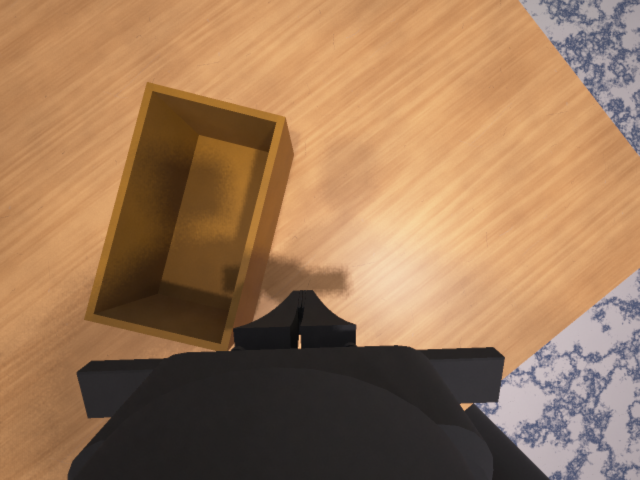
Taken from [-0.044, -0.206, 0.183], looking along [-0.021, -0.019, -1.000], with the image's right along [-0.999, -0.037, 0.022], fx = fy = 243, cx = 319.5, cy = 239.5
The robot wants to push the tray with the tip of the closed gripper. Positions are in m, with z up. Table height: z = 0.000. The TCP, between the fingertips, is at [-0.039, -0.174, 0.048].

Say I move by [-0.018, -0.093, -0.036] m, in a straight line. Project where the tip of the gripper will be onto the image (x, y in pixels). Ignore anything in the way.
[335, 160]

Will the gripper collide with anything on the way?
No
